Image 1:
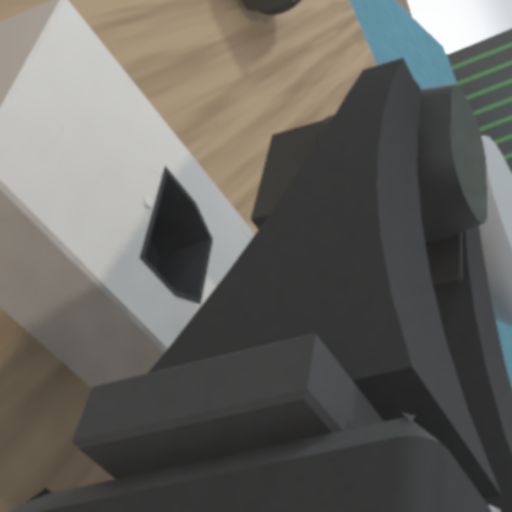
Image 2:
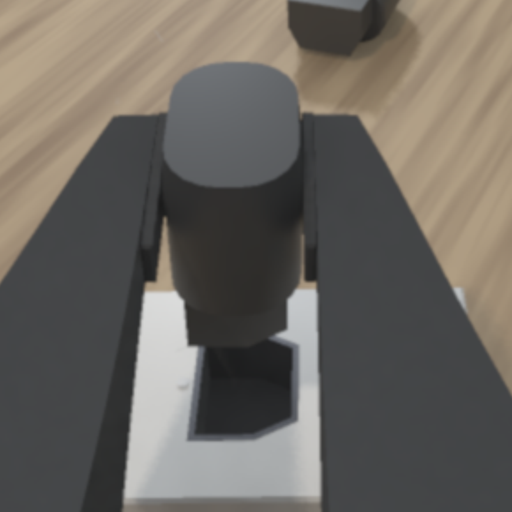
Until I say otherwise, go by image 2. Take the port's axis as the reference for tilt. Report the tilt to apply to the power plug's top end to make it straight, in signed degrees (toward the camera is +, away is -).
-6°
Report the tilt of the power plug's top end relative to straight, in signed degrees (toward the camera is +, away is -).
+6°
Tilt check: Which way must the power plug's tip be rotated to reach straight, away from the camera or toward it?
The tip must be rotated 6° toward the camera.
